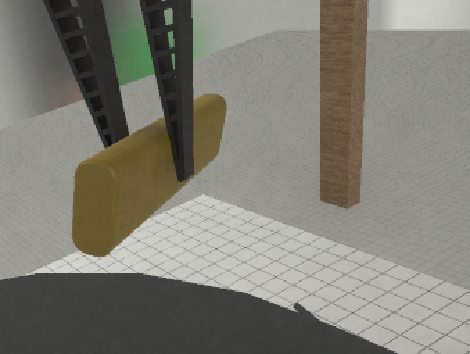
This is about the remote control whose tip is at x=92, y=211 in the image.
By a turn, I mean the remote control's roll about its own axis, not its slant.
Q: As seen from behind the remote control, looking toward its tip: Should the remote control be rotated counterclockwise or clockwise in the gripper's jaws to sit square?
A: Clockwise
